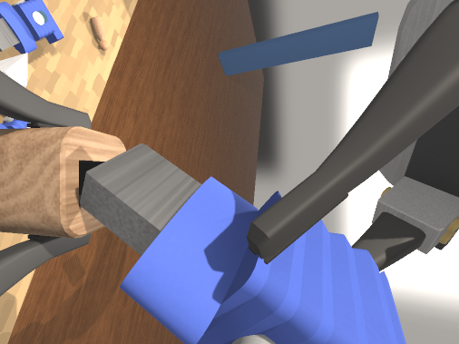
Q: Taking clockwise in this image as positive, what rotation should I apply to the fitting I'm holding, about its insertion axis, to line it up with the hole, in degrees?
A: +28°
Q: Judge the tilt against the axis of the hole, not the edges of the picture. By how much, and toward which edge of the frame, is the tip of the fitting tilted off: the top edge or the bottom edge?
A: 34° toward the top edge
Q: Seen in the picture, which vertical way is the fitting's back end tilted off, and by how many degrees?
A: Down, 34°
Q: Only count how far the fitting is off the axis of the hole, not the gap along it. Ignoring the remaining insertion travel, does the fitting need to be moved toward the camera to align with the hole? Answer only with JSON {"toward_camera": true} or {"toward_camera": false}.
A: {"toward_camera": false}
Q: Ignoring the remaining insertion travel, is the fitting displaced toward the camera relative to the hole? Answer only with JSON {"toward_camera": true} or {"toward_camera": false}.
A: {"toward_camera": true}
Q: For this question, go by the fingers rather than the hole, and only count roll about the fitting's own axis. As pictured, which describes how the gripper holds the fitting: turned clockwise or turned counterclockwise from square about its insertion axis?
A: It's held turned clockwise from square.
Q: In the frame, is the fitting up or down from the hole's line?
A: It's up from the line in the frame.
